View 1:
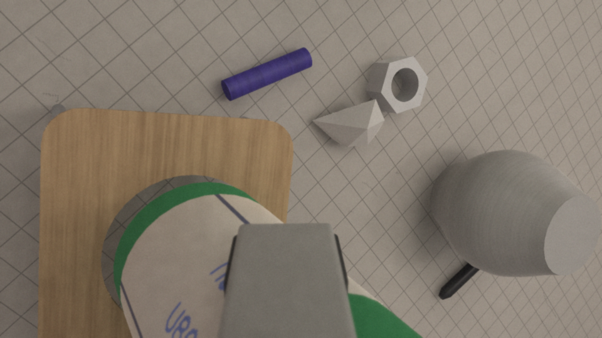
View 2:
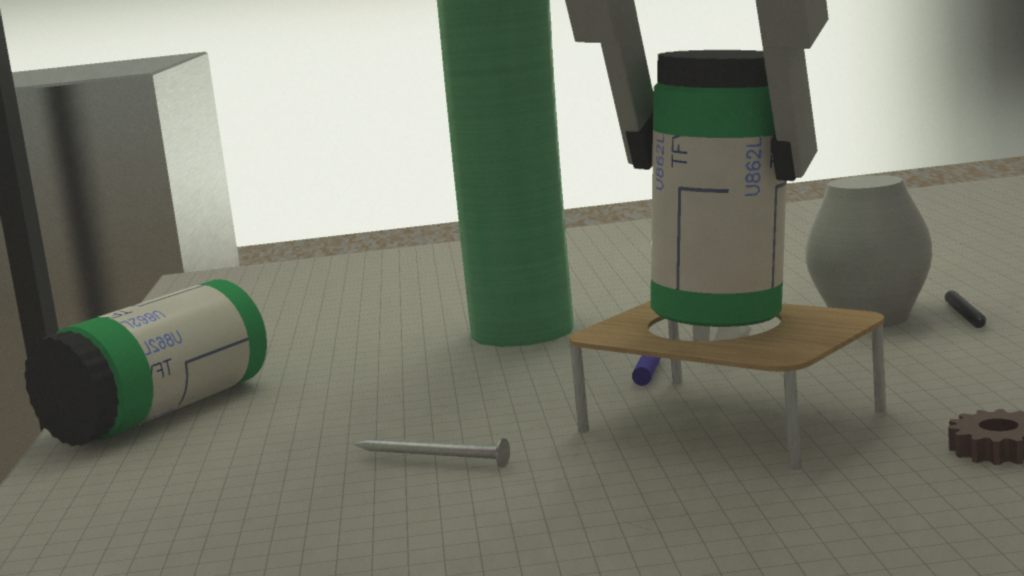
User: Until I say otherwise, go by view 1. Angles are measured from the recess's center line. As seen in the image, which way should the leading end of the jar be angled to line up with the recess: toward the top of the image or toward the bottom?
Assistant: bottom

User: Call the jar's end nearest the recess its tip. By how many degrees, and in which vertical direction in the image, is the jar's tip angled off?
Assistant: 4.7° up

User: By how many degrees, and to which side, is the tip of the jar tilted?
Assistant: 2.4° to the left

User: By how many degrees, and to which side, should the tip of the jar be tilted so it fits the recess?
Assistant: 2.4° to the right

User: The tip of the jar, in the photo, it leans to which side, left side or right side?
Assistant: left

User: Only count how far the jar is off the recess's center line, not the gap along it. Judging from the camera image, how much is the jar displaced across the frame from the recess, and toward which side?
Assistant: 2.3 mm toward the right

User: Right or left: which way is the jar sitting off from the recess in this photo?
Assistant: right

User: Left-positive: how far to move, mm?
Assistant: 2.3 mm
